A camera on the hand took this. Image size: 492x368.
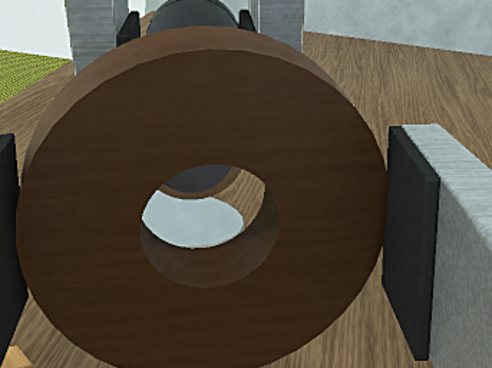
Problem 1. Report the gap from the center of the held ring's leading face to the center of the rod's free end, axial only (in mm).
9.0 mm

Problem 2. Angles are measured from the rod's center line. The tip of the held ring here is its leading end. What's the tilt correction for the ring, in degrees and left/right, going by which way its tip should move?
7° right

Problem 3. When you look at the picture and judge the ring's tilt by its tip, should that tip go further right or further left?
The tip should go further right.

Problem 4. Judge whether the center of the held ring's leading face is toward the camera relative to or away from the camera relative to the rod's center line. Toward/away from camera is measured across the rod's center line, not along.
Away

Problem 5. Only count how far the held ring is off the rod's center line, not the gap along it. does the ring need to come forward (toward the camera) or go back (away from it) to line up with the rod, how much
forward, 2.3 mm

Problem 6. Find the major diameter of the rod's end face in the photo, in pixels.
86 px

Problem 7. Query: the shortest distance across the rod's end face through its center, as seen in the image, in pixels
80 px

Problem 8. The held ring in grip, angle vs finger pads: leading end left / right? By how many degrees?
Left, 7°

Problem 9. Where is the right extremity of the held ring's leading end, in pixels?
(366,182)

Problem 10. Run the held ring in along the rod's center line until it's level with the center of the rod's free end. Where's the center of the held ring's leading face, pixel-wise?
(201,168)

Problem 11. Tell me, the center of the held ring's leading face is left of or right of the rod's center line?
Right

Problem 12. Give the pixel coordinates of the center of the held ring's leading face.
(201,191)

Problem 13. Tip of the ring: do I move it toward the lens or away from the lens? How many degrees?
Away from the lens, 4°

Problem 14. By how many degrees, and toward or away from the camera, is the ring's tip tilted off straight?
4 degrees, toward the camera.

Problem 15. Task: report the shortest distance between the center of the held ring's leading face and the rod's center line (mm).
2.7 mm
